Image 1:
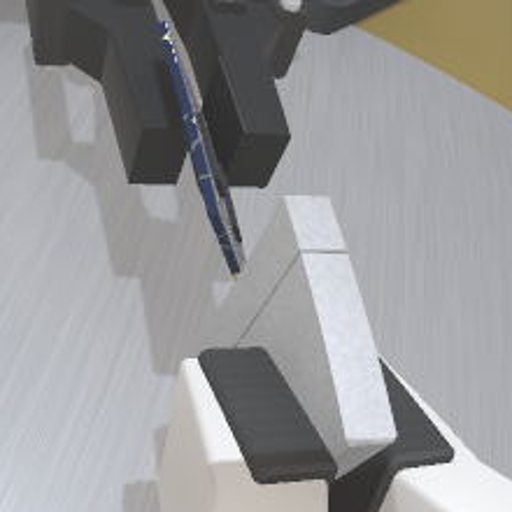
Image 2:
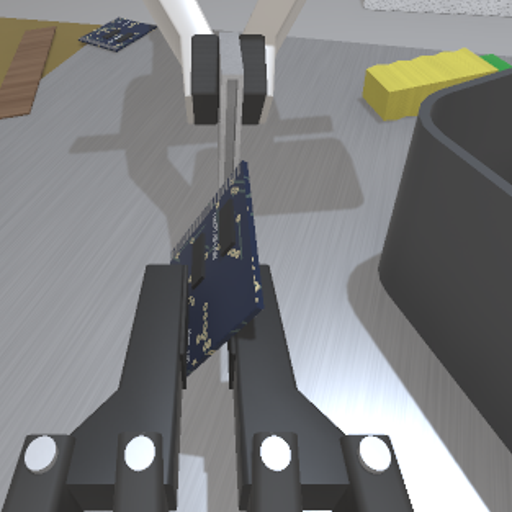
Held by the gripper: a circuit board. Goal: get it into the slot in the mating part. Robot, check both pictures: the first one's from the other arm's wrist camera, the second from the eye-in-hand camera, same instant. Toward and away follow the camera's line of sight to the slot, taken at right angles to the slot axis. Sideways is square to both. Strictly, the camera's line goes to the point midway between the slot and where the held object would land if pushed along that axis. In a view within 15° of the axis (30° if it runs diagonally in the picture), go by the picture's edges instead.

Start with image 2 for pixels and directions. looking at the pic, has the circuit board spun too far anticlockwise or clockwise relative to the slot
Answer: clockwise

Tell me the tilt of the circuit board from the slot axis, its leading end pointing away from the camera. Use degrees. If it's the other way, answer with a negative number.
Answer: 0

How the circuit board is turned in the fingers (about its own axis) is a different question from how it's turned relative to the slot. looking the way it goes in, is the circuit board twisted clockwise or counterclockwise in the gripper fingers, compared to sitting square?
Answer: clockwise

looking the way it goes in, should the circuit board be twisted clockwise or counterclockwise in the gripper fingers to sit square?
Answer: counterclockwise

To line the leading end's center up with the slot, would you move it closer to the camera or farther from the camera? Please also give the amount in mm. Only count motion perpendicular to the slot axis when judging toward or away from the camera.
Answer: 13.8 mm closer

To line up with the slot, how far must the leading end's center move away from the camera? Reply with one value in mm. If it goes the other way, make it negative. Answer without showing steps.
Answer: -13.8
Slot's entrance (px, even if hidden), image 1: (242, 301)
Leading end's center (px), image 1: (240, 283)
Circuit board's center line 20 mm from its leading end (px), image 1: (216, 186)
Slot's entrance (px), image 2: (229, 146)
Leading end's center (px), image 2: (205, 210)
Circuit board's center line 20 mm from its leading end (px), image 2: (205, 268)
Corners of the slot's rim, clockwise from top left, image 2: (227, 79), (238, 79), (232, 200), (223, 200)
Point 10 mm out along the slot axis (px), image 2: (231, 169)
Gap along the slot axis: 11.3 mm
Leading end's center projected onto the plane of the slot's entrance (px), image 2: (206, 183)
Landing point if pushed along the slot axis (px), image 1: (253, 347)
